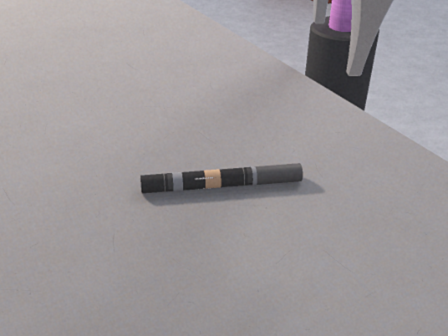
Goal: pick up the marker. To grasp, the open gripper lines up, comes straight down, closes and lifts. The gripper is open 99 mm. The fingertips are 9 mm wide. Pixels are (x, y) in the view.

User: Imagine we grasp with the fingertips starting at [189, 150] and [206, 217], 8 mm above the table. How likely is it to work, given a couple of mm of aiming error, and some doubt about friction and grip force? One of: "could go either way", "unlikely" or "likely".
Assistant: likely
